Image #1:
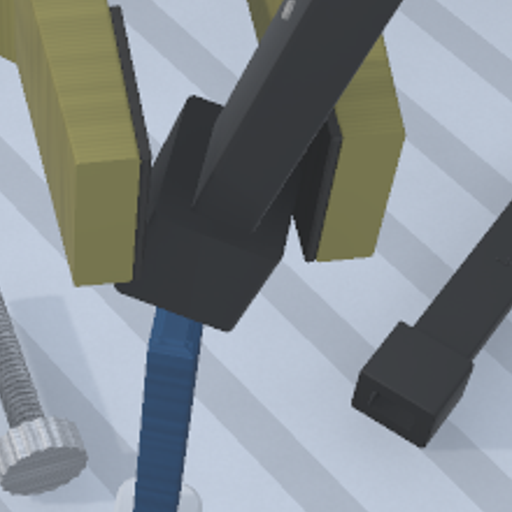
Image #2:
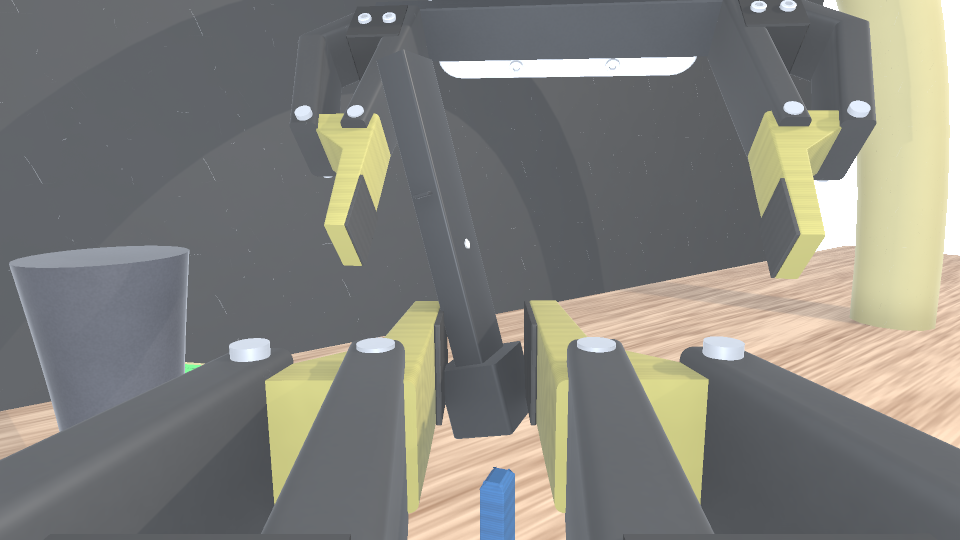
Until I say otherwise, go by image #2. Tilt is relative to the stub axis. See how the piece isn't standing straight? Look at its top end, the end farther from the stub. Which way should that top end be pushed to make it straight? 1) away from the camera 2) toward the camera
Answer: 2
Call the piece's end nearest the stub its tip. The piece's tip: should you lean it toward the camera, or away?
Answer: away
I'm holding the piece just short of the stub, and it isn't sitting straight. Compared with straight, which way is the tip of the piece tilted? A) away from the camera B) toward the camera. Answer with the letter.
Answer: B
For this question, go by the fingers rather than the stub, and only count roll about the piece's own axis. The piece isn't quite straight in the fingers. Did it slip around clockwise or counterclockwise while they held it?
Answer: It slipped around clockwise, 23 degrees.
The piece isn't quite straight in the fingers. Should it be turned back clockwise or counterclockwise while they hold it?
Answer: It should be turned back counterclockwise, 23 degrees.
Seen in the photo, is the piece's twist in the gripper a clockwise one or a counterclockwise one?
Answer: It's a clockwise twist.
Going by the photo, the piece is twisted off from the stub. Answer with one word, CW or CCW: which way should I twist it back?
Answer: CCW
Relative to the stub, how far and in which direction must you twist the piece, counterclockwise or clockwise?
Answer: Twist it 2° counterclockwise.
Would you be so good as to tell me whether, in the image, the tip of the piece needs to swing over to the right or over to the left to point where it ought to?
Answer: It needs to swing 14° over to the left.
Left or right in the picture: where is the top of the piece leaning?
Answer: Left
